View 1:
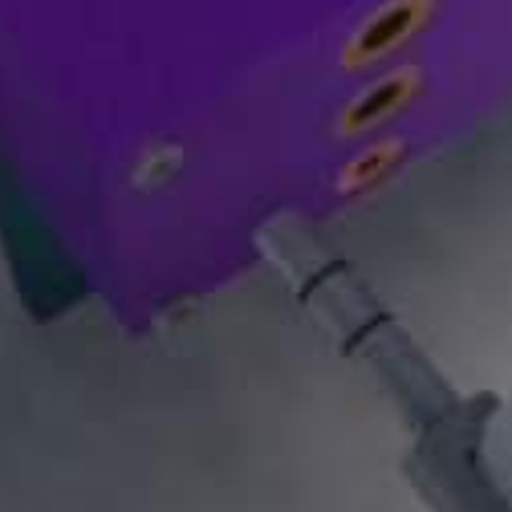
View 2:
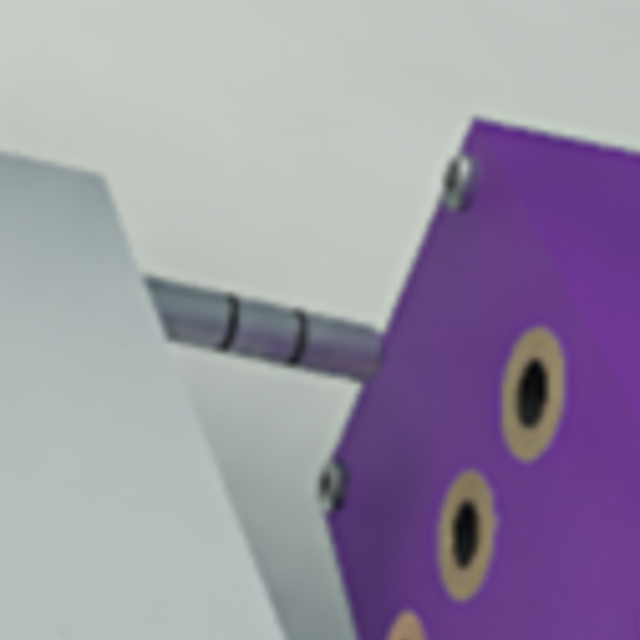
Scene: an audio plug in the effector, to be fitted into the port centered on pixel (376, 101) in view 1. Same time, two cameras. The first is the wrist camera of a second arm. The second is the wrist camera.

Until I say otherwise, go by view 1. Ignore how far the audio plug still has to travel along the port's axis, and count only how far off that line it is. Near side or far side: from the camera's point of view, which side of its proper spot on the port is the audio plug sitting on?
Near side
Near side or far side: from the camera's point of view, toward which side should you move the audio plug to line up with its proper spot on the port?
Far side
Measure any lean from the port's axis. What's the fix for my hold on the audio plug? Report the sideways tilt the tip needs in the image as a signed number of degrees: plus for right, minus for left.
2°
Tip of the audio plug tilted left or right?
Left
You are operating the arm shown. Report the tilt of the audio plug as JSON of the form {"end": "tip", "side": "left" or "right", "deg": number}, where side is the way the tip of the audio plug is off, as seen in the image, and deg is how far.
{"end": "tip", "side": "left", "deg": 2}
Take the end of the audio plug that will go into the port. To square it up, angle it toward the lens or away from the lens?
Toward the lens
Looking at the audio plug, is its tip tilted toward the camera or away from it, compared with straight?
away
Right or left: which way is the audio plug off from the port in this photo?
It's off to the left.
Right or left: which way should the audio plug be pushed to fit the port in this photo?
It should be pushed to the right.
